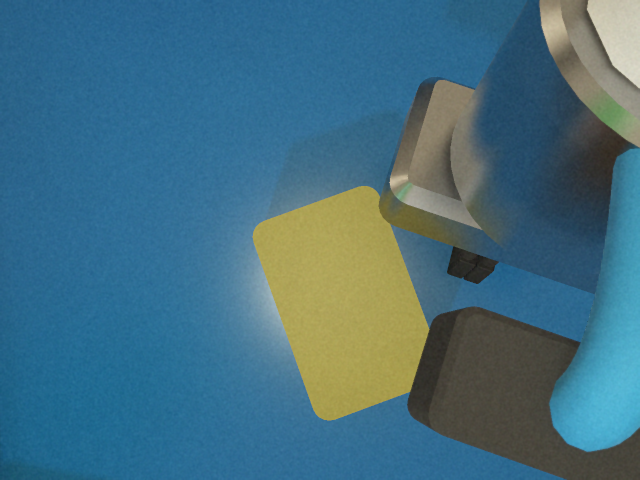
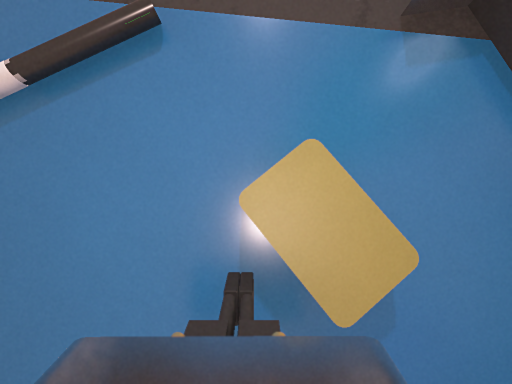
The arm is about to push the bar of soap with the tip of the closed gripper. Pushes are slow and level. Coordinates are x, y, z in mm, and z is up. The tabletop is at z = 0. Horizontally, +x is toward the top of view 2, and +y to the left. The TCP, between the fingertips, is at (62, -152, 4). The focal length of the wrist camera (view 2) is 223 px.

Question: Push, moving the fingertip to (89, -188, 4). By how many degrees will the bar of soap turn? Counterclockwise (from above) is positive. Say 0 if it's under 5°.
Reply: 0

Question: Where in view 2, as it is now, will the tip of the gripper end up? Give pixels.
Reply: (299, 242)

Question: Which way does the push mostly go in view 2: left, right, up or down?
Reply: right

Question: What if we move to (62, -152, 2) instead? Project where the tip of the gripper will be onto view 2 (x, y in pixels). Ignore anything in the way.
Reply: (241, 286)
